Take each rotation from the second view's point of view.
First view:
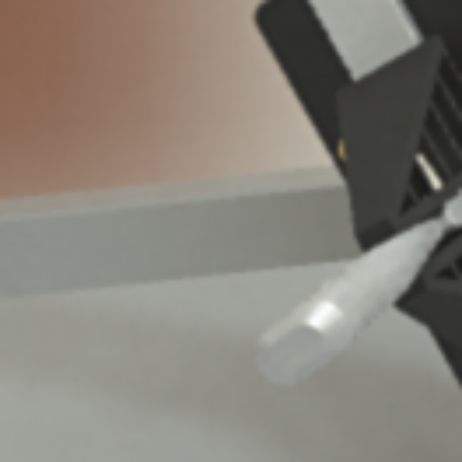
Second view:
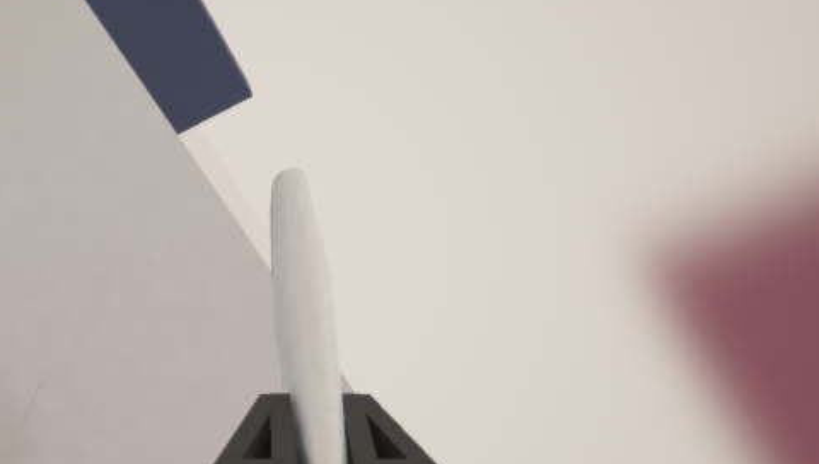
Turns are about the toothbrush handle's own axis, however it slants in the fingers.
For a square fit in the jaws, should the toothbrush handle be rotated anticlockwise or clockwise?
Anticlockwise

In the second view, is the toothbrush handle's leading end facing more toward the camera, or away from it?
Away
